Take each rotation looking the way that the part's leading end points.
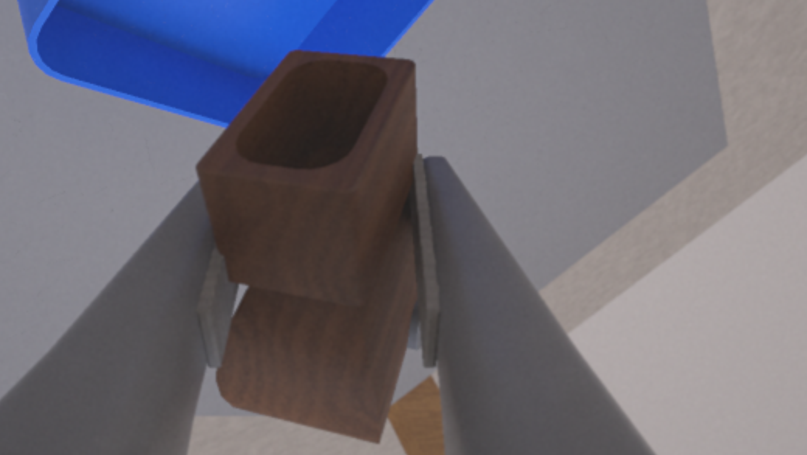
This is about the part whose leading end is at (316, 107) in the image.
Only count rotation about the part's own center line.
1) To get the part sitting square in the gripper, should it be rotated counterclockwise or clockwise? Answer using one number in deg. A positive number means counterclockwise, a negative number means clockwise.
-16
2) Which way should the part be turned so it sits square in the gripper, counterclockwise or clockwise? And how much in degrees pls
clockwise, 16°
